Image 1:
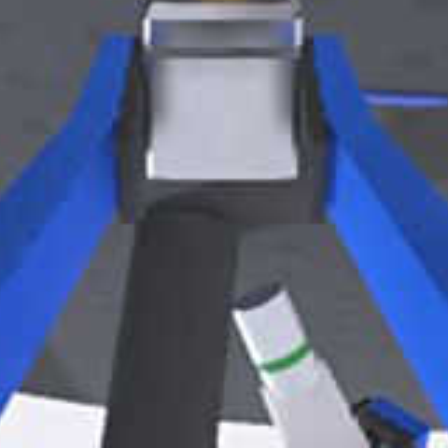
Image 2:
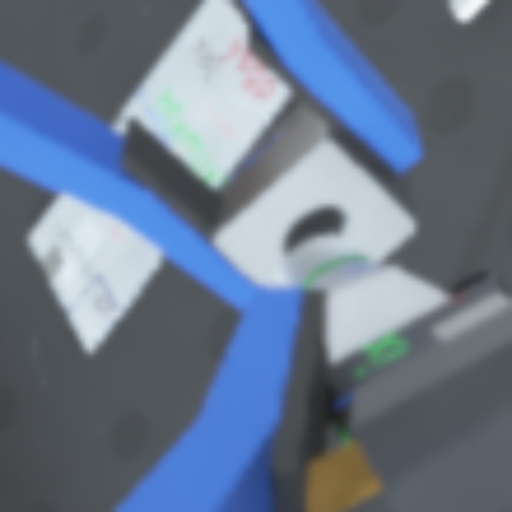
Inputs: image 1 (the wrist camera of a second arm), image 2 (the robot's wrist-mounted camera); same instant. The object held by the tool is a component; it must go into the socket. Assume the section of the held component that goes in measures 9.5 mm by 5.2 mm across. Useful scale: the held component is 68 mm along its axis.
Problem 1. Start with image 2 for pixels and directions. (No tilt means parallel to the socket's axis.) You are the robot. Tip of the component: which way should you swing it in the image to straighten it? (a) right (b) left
a
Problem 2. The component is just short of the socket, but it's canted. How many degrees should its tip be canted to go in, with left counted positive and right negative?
-13°
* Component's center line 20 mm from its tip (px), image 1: (293, 378)
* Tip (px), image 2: (313, 261)
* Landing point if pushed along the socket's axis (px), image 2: (318, 182)
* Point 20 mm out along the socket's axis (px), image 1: (222, 252)
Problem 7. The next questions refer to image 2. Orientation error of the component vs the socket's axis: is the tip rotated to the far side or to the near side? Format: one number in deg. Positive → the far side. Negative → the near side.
14
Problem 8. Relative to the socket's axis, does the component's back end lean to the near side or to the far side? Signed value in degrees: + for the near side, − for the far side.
14
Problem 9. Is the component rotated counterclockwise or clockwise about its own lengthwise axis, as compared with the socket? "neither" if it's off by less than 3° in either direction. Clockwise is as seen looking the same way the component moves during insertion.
Clockwise
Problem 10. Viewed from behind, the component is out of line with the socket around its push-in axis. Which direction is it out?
Clockwise
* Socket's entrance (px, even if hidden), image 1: (221, 149)
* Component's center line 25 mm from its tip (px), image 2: (365, 308)
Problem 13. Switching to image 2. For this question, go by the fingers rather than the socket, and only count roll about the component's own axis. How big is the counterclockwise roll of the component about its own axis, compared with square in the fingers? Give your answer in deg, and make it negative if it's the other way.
26
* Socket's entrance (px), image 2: (314, 234)
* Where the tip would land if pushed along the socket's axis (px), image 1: (260, 166)
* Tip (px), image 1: (257, 297)
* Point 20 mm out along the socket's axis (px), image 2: (310, 298)
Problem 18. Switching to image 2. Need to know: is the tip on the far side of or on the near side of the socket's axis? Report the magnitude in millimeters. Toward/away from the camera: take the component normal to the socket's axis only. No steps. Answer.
Near side, 8 mm
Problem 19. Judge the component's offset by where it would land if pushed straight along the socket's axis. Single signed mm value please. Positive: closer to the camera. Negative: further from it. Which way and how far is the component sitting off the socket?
8
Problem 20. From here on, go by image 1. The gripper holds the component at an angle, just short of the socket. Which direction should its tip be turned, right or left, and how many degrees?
Right, 19 degrees
